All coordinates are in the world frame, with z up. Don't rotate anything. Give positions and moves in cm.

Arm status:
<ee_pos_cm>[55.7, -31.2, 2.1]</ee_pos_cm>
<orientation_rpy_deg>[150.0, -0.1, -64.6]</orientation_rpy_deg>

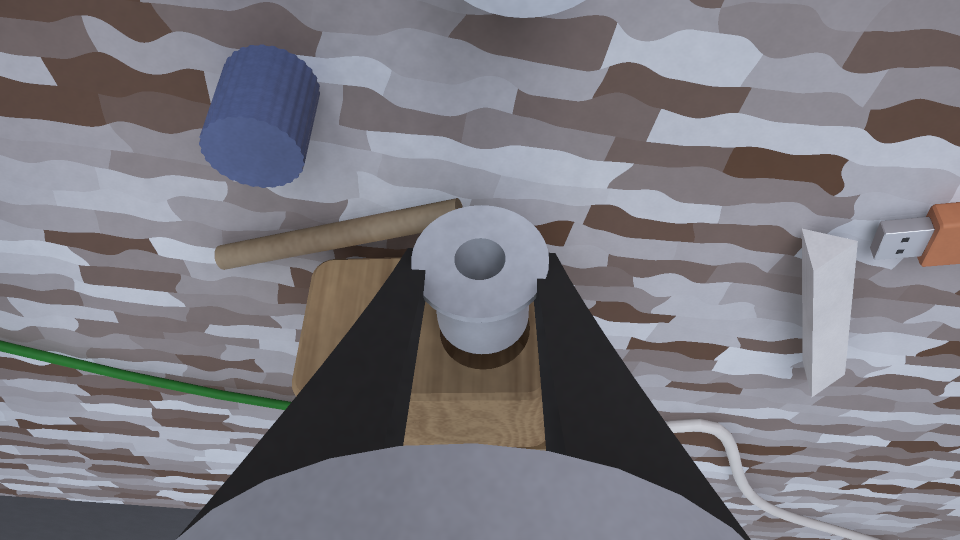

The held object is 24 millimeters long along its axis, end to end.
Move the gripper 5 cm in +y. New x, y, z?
[55.7, -26.2, 2.1]
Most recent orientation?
[150.0, -0.1, -64.6]
